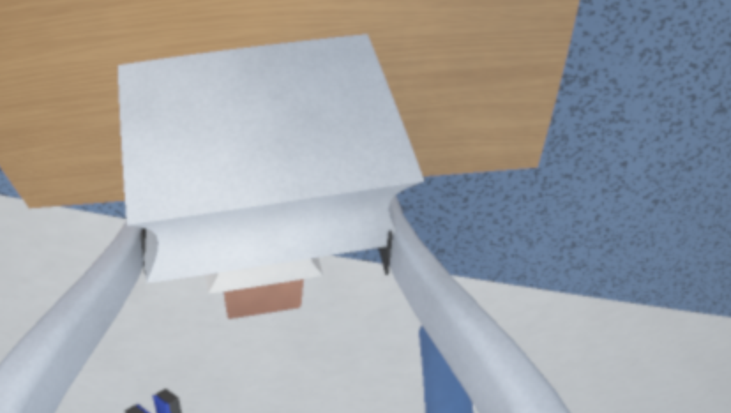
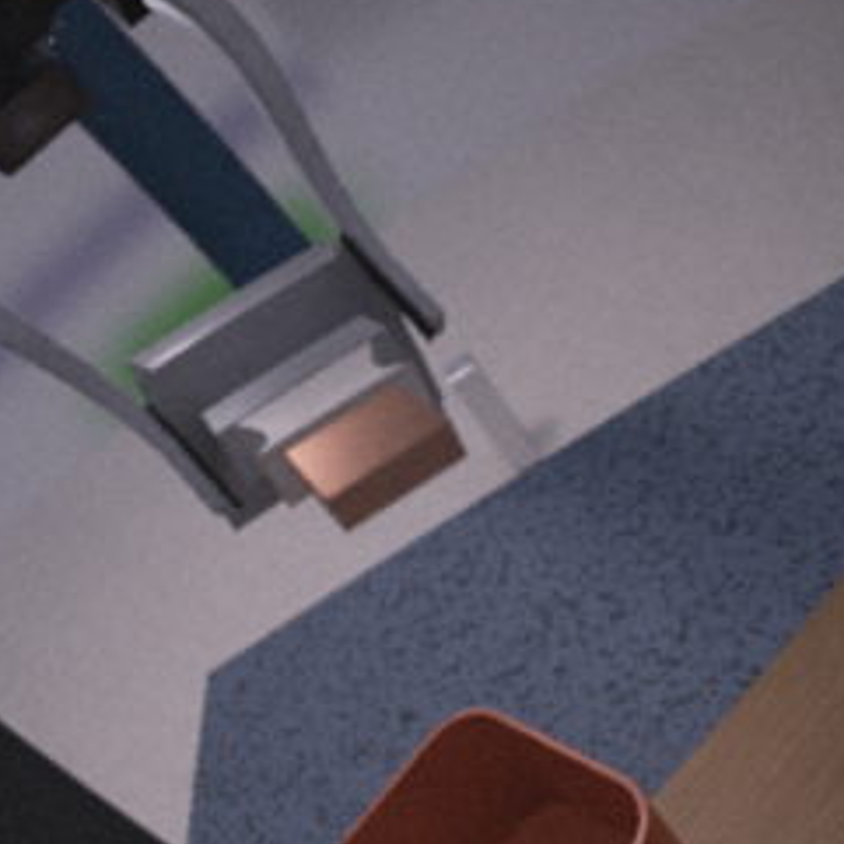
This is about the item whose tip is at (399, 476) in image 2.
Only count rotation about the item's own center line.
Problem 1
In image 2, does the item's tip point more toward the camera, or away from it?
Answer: toward
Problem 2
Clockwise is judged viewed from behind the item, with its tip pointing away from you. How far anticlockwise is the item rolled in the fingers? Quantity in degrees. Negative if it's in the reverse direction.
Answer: 10
